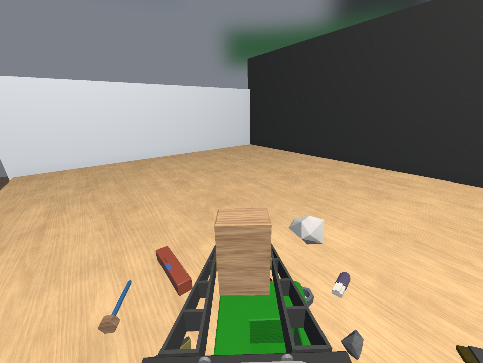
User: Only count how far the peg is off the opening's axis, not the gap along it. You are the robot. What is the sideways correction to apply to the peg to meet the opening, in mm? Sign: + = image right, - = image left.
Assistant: +26.5 mm
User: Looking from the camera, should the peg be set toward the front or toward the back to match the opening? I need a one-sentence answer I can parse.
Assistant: It should be set toward the front.
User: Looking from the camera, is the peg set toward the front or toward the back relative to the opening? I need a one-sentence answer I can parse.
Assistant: It is set toward the back.
